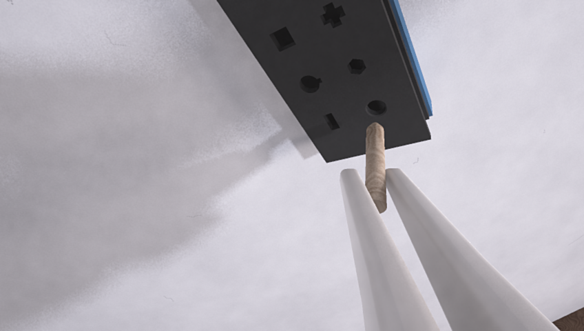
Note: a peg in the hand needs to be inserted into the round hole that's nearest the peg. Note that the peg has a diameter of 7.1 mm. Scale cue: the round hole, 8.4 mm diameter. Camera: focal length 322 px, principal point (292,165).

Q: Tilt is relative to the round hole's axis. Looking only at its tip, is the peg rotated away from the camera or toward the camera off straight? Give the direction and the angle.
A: Away from the camera, 6°
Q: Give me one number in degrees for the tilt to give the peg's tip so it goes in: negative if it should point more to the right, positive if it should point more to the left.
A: -3°
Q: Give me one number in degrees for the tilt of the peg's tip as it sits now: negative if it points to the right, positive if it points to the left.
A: +3°
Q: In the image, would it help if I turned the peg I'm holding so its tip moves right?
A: Yes
